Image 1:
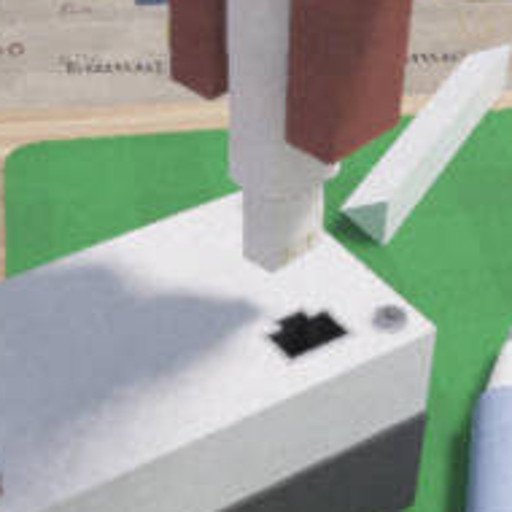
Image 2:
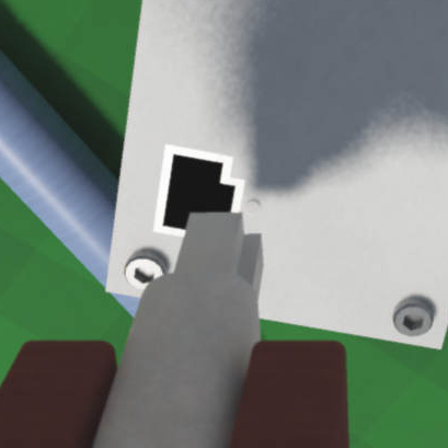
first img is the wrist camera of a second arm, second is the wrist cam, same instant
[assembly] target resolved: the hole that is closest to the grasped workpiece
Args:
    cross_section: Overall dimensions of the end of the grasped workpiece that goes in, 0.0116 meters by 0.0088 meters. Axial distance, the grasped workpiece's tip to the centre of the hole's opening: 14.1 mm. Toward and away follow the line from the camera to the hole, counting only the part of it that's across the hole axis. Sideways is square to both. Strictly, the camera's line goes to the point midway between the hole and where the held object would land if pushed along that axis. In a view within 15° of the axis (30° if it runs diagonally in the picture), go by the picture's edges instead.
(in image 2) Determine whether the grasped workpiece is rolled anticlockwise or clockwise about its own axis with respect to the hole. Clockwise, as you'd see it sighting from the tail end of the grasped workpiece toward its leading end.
anticlockwise
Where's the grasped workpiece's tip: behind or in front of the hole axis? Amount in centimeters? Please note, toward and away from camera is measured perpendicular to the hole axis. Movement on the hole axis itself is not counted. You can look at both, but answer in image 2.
0.24 cm in front
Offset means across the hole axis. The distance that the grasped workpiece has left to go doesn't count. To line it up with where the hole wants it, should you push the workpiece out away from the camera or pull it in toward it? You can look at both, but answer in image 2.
Push out
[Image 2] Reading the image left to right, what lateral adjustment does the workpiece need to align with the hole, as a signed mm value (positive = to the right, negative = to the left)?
-5.9 mm
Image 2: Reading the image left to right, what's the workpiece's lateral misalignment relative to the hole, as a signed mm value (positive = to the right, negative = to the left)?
+5.9 mm
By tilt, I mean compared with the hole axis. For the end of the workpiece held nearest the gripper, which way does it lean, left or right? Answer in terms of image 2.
right
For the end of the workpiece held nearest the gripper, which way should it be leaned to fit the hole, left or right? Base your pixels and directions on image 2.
left
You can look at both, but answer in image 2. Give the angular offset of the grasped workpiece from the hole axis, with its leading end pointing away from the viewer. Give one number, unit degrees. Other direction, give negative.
-1
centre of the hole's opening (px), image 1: (308, 334)
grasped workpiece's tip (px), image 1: (282, 252)
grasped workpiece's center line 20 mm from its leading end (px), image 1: (284, 145)
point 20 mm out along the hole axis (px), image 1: (313, 239)
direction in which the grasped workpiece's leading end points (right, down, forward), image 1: [0.00, 0.77, 0.64]
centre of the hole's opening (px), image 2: (192, 194)
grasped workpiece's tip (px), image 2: (220, 249)
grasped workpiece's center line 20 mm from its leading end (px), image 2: (196, 354)
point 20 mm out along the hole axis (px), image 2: (161, 278)
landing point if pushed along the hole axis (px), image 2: (237, 193)
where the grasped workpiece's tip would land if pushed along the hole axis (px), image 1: (279, 318)
